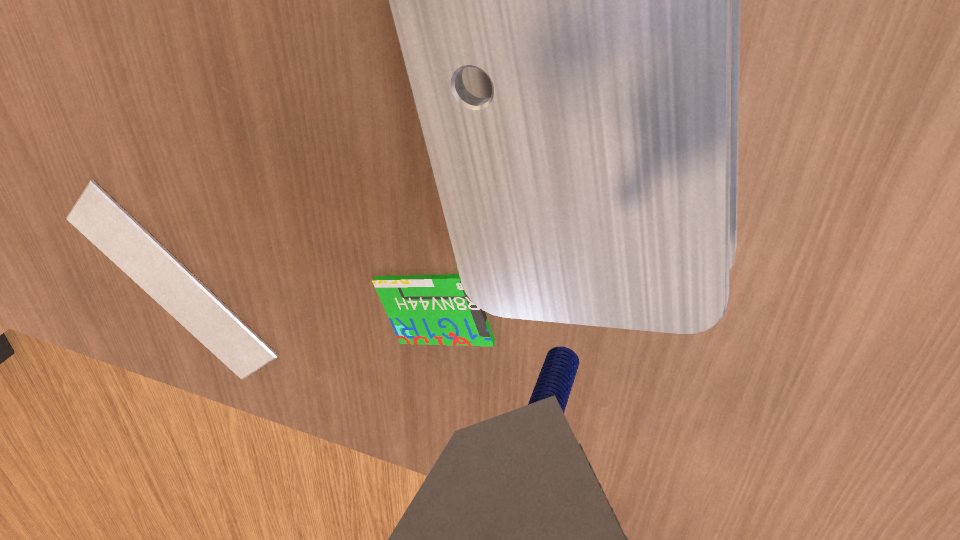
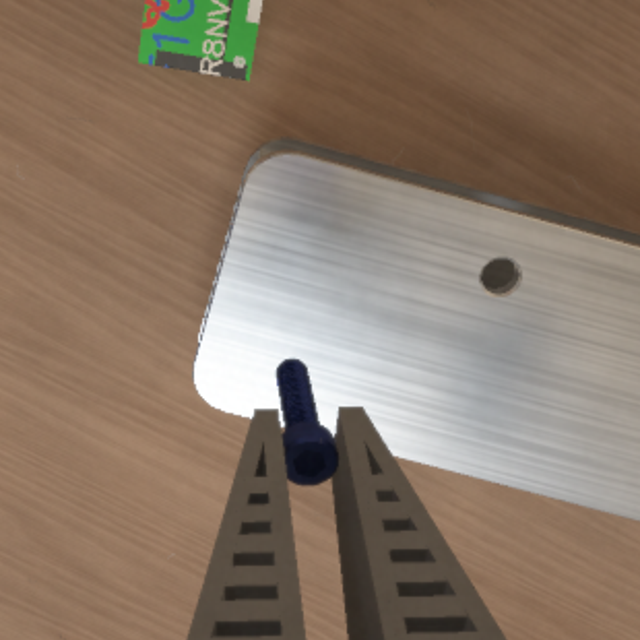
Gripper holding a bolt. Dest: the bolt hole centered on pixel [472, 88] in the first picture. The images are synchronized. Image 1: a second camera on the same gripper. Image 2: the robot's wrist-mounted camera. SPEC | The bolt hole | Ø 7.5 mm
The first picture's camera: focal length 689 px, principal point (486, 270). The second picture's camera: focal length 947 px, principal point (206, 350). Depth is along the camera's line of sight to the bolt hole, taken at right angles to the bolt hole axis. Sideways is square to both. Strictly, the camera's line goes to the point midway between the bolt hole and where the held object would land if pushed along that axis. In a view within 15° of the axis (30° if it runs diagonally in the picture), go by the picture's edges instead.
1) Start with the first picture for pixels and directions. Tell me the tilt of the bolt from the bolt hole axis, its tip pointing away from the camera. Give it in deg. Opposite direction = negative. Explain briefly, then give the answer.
If it were straight, the bolt would be seen about 46° from end-on
It's seen about 39° from end-on
Its rear end leans 46 - 39 = 7° nearer to the camera, so its tip points further from the camera
So: +7

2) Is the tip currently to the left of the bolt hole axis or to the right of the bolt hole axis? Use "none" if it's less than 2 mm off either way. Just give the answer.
Right

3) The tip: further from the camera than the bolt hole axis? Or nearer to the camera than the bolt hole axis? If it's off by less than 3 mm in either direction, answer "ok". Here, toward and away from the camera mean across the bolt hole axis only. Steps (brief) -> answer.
The first picture: tip at (563, 359), bolt hole at (472, 88)
The second picture: tip at (291, 371), bolt hole at (500, 277)
Let g be the gap along the axis, d the offset away from the first picture's camera, and s the offset to the right in the first picture
s ≈ 39.5 mm
In the first picture it looks 21.1 mm out along the axis: 0.53 g + 0.82 d - 0.24 s = 21.1
In the second picture it looks -8.6 mm out along the axis: 0.36 g - 0.93 d - 0.03 s = -8.6
Solving: g = 28.4 mm, d = 19.0 mm
So: Further
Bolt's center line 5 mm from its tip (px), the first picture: (556, 377)
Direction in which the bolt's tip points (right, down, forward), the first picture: [0.30, -0.50, 0.81]
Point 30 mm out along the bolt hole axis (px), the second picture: (539, 326)
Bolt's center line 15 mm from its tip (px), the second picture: (299, 414)
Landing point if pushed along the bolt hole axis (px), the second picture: (288, 320)
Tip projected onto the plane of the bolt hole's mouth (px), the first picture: (601, 265)
